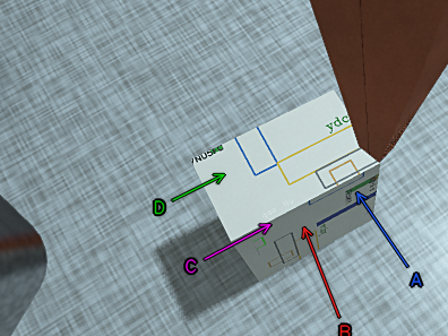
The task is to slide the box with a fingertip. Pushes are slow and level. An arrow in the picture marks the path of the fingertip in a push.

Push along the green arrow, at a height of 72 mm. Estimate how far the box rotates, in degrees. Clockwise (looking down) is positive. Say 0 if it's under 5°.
7
